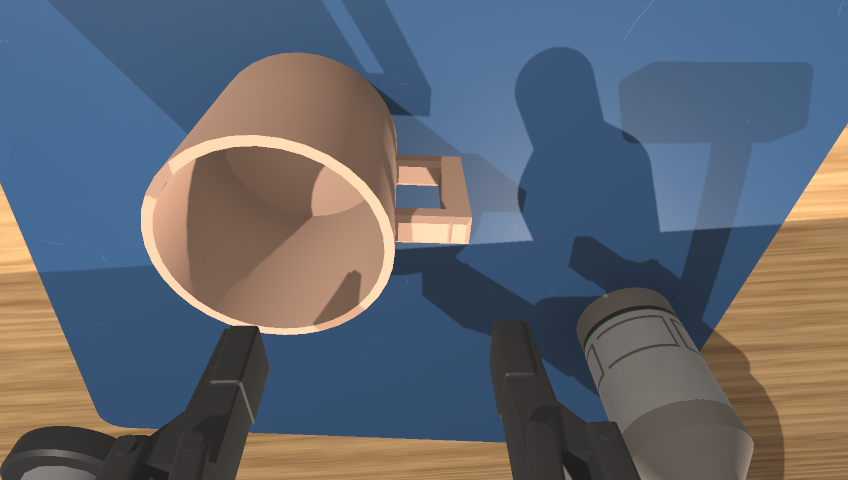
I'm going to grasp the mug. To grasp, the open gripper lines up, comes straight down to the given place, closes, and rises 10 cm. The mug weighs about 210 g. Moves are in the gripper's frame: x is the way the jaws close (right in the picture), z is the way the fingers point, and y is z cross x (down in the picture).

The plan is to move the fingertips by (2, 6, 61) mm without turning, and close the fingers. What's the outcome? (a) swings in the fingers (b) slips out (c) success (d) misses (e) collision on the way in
c

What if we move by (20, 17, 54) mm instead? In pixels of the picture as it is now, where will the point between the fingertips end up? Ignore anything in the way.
(434, 273)

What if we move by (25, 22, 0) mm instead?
(458, 387)
